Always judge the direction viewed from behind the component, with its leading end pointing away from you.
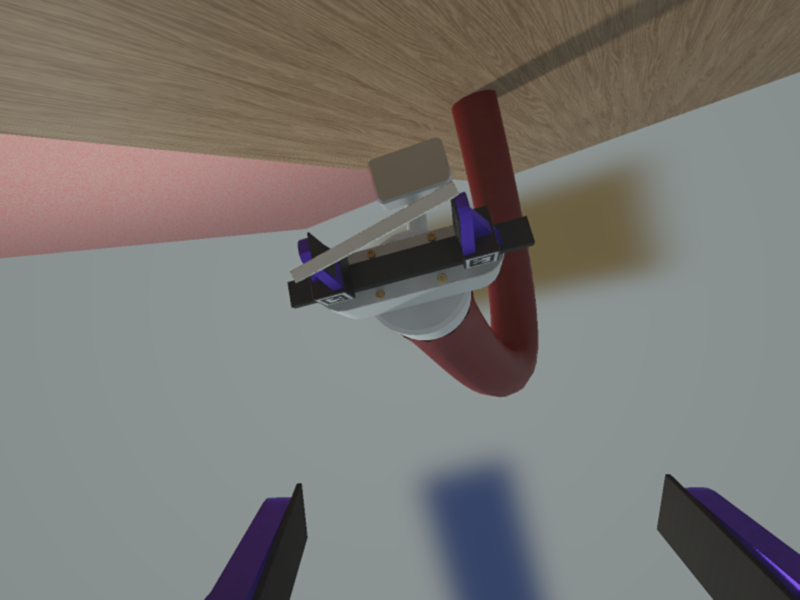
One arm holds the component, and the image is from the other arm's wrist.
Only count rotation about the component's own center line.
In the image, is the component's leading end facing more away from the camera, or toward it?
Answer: toward
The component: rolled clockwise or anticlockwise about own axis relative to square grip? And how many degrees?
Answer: clockwise, 12 degrees
